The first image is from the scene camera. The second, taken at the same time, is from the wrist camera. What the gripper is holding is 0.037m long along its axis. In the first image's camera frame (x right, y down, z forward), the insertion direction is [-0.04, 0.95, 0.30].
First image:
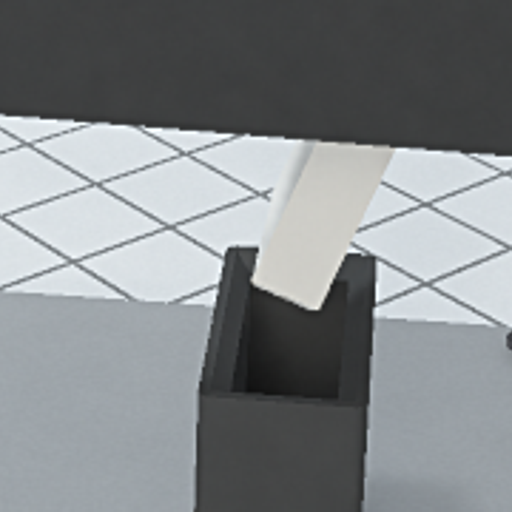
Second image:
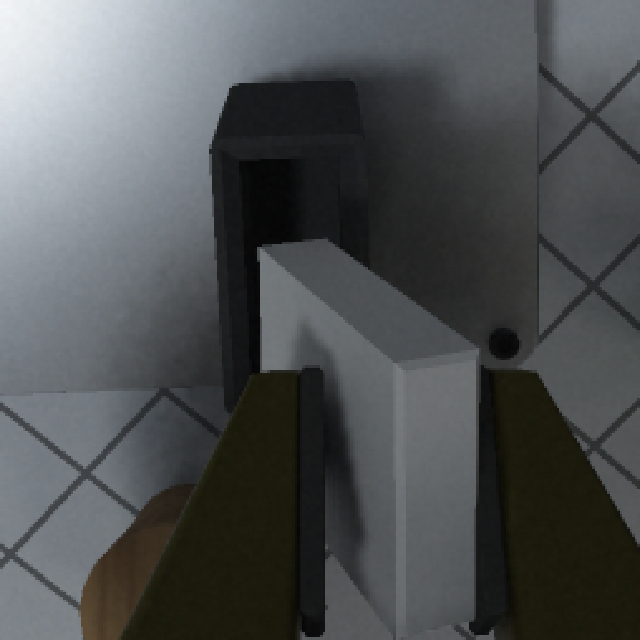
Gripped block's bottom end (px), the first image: (293, 251)
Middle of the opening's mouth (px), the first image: (292, 321)
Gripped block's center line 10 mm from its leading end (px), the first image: (328, 175)
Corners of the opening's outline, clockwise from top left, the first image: (251, 259), (349, 265), (338, 390), (229, 382)
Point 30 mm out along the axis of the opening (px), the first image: (303, 78)
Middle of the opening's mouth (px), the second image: (293, 277)
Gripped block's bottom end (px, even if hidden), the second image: (292, 347)
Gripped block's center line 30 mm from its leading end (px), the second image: (406, 463)
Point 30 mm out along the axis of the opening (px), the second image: (288, 390)
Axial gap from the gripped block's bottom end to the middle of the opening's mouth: 1.09 cm
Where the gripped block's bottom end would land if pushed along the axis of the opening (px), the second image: (294, 309)
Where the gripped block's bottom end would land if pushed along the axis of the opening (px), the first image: (288, 339)

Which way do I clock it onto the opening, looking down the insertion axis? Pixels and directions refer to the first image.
Counterclockwise

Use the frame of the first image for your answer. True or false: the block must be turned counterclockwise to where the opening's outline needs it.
True

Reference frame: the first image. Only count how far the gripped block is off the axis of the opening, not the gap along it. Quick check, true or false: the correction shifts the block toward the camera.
False

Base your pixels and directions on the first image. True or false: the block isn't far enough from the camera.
True

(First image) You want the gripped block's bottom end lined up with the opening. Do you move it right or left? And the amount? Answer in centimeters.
Right, 0.03 cm

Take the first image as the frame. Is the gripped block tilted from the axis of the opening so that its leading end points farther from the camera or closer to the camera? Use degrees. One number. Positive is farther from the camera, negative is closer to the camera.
-1

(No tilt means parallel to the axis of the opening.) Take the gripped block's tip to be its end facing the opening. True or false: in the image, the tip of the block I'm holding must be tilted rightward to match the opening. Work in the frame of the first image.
True
